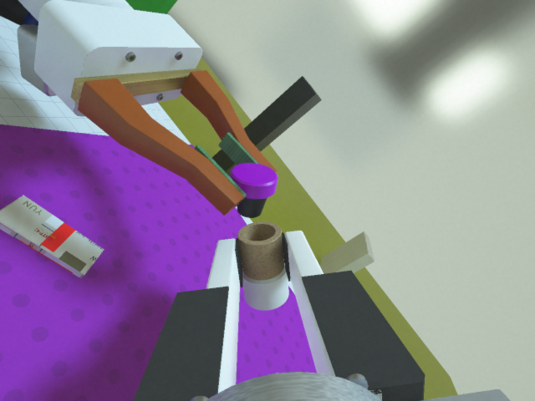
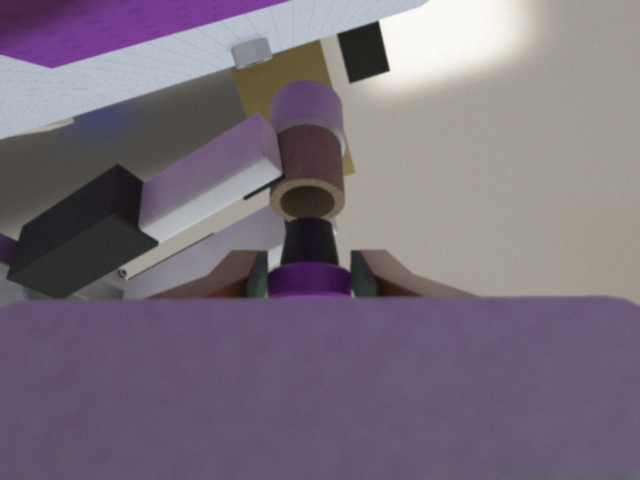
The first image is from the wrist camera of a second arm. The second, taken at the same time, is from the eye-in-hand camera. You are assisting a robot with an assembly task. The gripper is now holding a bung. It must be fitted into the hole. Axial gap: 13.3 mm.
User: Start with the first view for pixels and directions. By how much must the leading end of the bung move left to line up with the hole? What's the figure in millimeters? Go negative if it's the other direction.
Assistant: -4.4
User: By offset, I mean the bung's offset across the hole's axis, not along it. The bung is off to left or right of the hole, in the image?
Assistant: Left
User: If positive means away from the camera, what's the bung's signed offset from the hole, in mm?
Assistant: +3.5 mm
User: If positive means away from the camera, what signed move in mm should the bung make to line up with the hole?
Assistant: -3.5 mm
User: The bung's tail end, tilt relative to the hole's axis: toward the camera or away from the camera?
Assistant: Toward
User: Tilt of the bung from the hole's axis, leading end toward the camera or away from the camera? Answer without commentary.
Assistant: Away
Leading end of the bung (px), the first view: (249, 210)
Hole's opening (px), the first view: (259, 232)
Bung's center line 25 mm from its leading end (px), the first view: (254, 173)
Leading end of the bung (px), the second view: (309, 225)
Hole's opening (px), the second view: (307, 203)
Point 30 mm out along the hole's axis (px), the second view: (308, 279)
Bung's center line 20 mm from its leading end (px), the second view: (309, 285)
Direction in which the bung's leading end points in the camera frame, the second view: [0.00, -0.95, 0.31]
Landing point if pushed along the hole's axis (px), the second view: (309, 193)
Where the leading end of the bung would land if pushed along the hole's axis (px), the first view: (251, 230)
